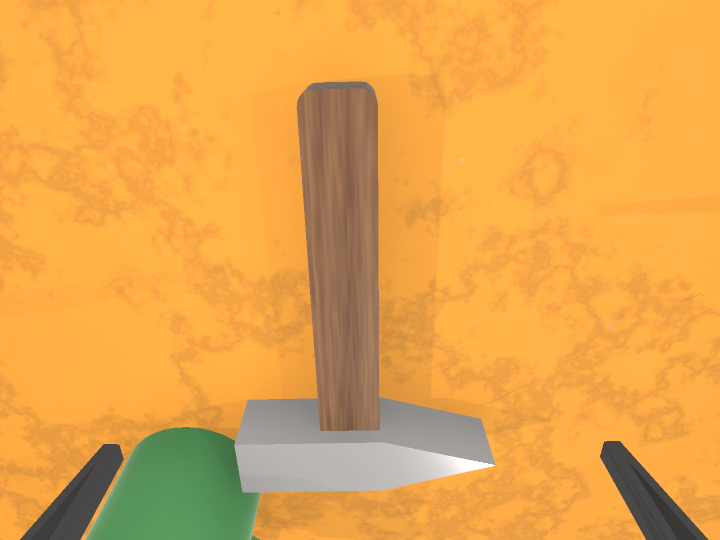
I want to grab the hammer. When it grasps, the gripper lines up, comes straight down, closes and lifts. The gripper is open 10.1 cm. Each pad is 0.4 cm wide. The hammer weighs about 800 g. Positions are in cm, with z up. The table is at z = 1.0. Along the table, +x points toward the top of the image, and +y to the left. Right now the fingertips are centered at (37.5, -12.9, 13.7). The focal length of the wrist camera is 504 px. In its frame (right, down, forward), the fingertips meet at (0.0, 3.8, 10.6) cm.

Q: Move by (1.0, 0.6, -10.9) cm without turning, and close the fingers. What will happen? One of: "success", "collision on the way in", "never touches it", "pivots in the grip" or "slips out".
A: pivots in the grip

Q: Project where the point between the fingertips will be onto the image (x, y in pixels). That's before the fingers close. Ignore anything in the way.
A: (344, 221)

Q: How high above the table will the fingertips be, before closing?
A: 1.8 cm

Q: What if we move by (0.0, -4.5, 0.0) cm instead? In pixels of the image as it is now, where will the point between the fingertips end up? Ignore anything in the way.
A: (573, 450)

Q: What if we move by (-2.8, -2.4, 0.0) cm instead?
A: (465, 538)

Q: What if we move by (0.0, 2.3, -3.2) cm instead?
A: (273, 360)
